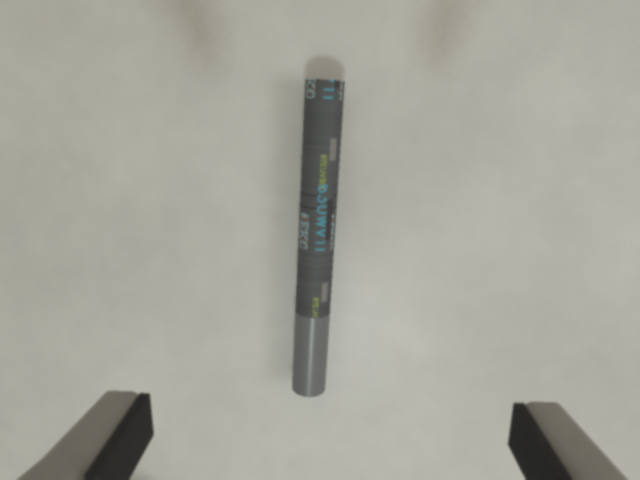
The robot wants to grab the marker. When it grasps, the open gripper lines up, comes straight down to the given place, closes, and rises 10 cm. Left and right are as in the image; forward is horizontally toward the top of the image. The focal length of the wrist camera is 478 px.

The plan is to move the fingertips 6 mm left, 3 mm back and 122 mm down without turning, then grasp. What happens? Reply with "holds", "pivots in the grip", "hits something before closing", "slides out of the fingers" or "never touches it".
holds

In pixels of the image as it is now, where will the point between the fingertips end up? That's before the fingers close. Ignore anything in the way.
[319, 250]
